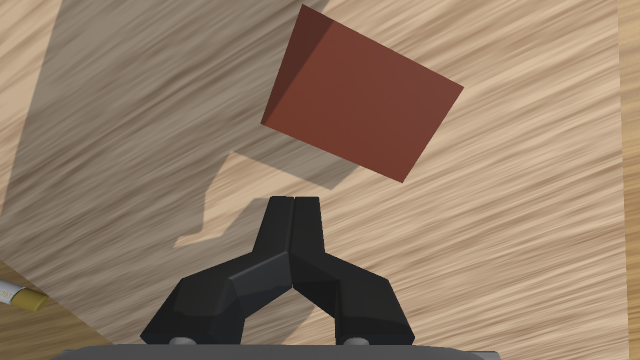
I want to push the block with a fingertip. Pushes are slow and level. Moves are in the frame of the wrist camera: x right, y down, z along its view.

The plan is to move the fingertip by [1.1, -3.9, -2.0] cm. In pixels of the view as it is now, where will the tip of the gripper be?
[323, 104]

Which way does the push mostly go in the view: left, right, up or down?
up

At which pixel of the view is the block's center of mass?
[352, 95]

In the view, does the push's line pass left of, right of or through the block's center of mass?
Left of it

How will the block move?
It slides, and turns clockwise by about 15° (seen from above).

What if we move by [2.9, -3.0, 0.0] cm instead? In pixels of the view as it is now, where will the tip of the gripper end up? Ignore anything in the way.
[368, 141]

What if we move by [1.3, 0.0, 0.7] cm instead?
[327, 213]

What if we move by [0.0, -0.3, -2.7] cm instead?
[288, 219]

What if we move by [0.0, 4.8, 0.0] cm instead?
[295, 337]
